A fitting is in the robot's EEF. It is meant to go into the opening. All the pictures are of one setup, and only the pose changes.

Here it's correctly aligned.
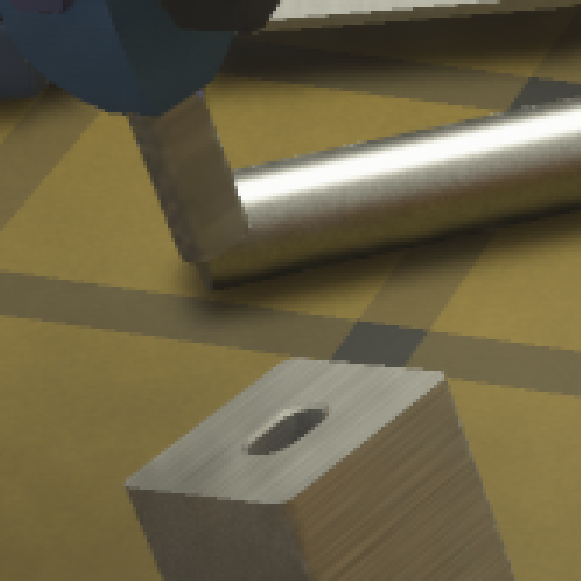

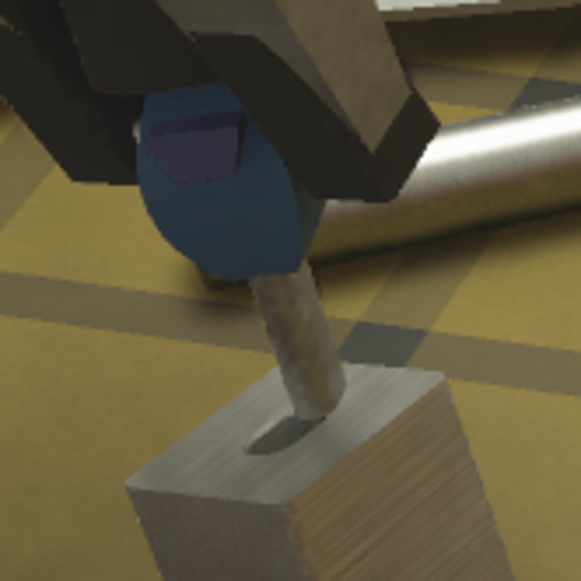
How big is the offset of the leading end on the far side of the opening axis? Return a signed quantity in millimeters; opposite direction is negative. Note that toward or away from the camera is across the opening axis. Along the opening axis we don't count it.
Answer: -3.6
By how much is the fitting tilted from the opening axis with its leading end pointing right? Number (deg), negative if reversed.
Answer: -1
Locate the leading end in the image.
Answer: (321, 399)

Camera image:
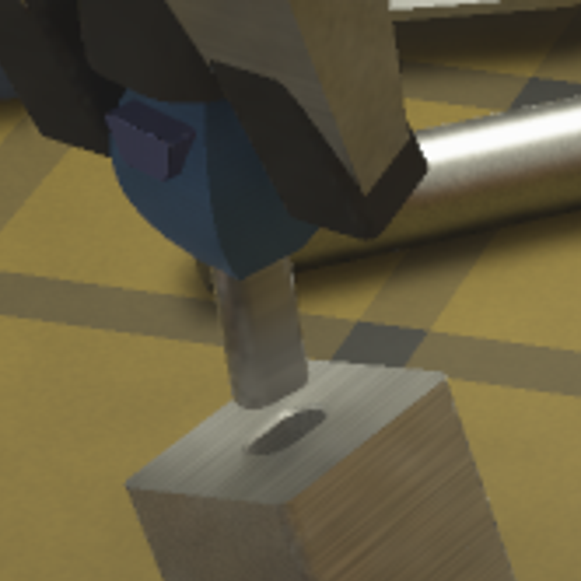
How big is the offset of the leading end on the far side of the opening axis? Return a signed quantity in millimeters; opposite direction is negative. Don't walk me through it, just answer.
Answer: 0.2
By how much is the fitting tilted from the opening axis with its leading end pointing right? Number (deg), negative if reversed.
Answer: -9
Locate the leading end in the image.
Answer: (271, 389)
